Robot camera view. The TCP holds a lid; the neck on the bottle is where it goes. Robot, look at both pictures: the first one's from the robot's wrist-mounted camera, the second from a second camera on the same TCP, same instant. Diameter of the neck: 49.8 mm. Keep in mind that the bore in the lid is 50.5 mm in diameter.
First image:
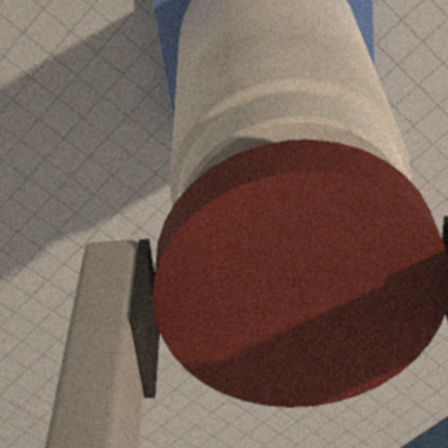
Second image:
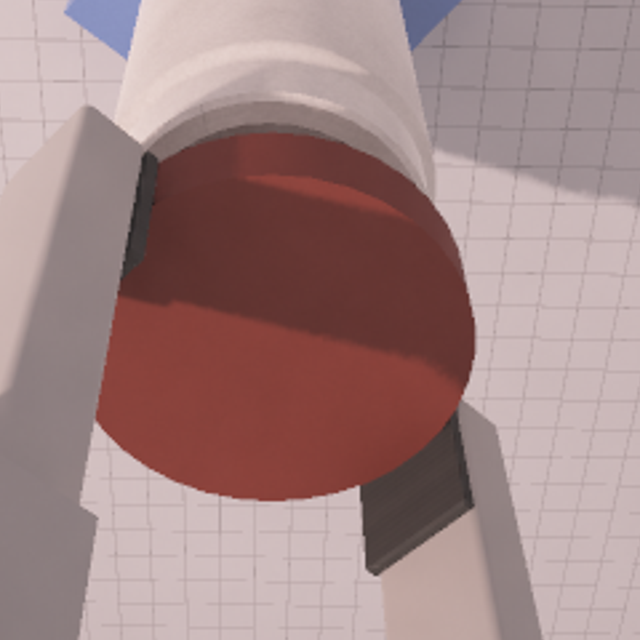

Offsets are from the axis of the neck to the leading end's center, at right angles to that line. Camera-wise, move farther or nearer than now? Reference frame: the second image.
Nearer
